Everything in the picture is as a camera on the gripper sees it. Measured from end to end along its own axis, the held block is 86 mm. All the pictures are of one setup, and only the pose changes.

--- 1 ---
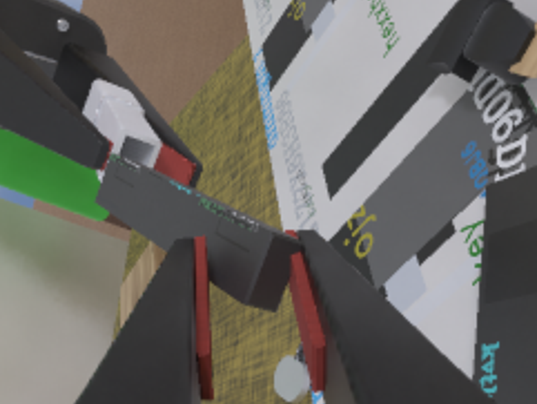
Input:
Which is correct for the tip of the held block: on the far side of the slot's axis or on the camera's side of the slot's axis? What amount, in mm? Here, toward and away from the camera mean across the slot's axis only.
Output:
4 mm to the camera's side
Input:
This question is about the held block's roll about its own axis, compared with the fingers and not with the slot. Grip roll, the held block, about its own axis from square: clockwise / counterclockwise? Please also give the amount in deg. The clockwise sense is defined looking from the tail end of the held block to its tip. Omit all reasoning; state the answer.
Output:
27.0° clockwise

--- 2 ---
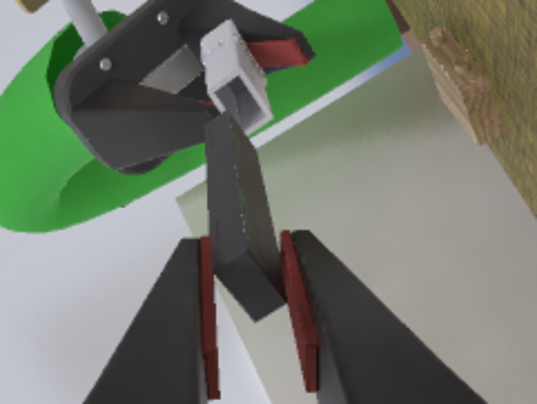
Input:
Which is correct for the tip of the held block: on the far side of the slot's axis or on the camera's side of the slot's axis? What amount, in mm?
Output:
0 mm
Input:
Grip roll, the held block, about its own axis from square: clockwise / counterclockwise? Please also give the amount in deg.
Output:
32.0° counterclockwise

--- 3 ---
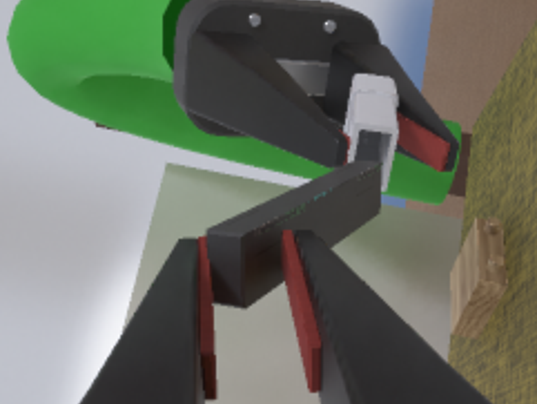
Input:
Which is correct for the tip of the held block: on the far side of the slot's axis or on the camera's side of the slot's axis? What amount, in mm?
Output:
4 mm to the far side
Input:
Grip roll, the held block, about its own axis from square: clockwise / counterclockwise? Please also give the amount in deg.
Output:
3.3° clockwise

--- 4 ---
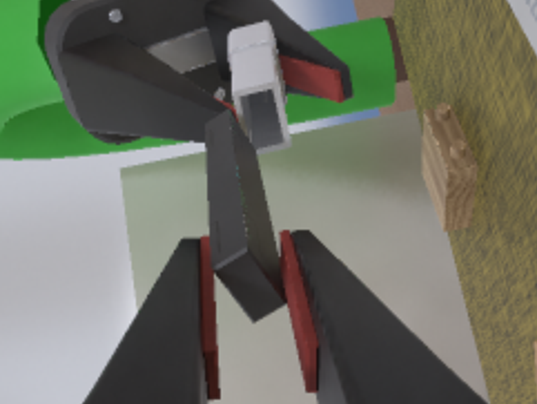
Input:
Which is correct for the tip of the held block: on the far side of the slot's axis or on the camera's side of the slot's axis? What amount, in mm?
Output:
4 mm to the far side
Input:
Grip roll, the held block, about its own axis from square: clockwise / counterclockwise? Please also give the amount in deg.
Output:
30.0° counterclockwise

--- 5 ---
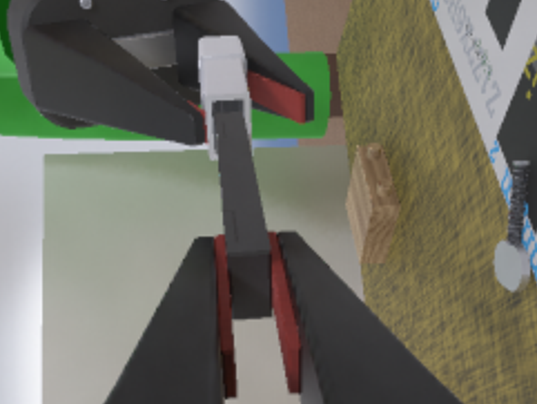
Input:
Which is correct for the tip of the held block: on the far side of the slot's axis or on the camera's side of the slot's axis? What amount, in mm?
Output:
0 mm
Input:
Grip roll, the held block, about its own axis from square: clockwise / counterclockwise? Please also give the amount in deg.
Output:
0.0°
